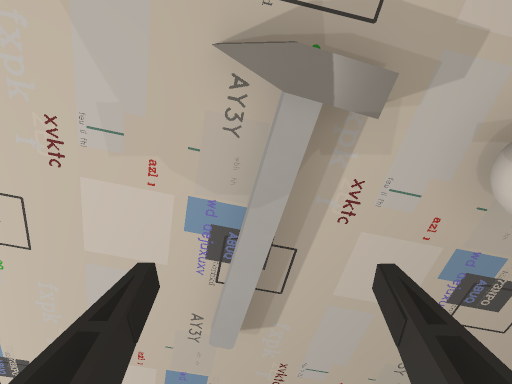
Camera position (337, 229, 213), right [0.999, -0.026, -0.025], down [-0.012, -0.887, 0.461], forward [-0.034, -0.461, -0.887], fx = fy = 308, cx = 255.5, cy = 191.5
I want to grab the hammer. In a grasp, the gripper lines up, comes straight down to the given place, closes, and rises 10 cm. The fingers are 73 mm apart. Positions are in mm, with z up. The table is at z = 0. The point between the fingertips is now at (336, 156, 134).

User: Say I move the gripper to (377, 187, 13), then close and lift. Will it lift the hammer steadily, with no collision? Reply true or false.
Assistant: true

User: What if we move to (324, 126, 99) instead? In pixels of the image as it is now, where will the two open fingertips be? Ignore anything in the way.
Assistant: (166, 272) and (317, 273)

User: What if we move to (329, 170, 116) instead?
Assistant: (148, 213) and (345, 213)

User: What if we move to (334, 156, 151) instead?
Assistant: (133, 316) and (387, 319)

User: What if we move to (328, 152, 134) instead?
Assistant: (136, 282) and (348, 283)

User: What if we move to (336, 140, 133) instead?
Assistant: (165, 307) and (367, 308)

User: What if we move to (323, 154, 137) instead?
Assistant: (116, 284) and (335, 286)

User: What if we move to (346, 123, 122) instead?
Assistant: (203, 315) and (377, 316)
